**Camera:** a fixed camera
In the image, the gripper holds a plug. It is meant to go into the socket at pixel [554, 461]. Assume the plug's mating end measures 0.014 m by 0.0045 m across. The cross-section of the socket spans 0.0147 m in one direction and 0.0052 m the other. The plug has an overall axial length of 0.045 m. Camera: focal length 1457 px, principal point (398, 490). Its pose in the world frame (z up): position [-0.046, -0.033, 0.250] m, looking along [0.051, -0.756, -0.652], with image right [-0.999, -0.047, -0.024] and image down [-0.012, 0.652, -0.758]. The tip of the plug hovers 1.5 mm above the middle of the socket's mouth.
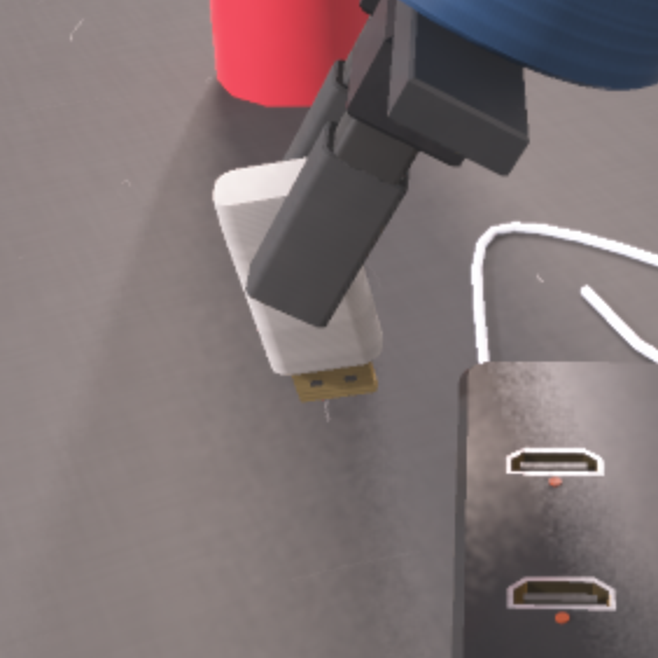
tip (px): (339, 389)
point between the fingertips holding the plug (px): (293, 260)
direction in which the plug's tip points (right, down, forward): [0.20, 0.68, 0.71]
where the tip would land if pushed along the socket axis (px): (340, 396)
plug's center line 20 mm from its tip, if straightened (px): (333, 295)
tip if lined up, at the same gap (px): (554, 454)

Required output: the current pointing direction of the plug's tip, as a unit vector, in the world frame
[-0.17, -0.10, -0.98]

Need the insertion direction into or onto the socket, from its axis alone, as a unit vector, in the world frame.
[0.00, 0.00, -1.00]

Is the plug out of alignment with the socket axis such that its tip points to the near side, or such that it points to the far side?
far side

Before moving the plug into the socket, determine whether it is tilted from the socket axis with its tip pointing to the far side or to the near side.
far side

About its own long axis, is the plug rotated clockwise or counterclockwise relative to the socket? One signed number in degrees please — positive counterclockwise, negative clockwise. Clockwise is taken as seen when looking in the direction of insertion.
1

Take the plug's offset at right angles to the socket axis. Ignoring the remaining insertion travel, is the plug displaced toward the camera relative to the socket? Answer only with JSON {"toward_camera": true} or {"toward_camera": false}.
{"toward_camera": false}

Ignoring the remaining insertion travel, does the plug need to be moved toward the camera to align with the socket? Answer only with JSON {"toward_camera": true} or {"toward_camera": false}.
{"toward_camera": true}

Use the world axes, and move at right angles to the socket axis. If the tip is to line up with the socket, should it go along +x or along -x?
-x

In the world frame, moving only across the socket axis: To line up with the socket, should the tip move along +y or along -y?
+y

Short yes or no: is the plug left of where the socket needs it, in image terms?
Yes

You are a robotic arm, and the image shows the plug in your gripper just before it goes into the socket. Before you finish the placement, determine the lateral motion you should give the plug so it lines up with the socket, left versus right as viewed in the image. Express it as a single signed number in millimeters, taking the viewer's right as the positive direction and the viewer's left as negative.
+37.3 mm
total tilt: 12°
